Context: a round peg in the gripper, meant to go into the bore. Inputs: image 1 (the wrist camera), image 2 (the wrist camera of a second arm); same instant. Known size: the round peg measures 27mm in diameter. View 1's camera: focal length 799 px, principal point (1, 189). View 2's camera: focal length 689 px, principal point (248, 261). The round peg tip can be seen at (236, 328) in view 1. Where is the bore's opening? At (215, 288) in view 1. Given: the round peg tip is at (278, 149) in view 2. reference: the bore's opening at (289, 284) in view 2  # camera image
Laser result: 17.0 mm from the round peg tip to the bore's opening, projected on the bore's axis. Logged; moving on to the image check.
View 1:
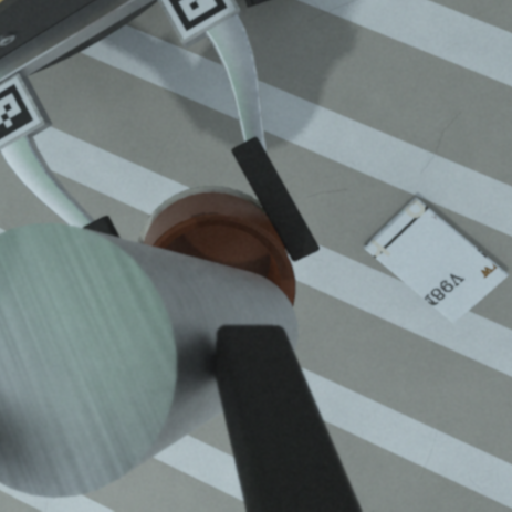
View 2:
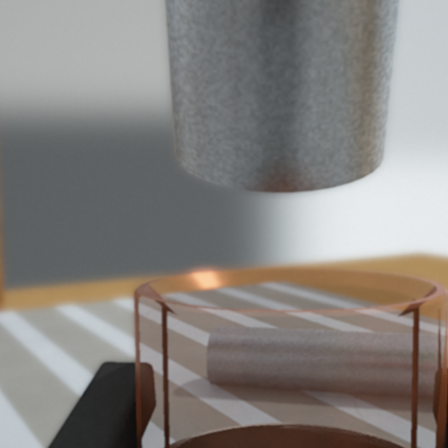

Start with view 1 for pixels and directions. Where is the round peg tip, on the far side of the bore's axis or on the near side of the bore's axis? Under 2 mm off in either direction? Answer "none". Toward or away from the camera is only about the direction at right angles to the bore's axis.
far side

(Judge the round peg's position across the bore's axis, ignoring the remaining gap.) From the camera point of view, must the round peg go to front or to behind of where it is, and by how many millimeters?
To front, 4.3 mm

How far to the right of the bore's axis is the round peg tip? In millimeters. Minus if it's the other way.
3.0

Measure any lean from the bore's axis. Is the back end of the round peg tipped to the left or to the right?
left

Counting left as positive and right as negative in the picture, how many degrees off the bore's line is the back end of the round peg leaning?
10°

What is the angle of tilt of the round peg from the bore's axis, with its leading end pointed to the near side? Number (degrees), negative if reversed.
-23
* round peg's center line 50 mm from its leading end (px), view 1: (189, 335)
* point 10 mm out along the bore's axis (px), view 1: (218, 302)
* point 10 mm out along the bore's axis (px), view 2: (288, 204)
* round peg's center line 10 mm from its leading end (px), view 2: (280, 71)
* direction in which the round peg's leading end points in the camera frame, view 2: [0.01, 0.86, 0.51]
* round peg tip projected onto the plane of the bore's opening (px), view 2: (279, 279)
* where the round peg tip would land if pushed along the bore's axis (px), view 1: (231, 302)
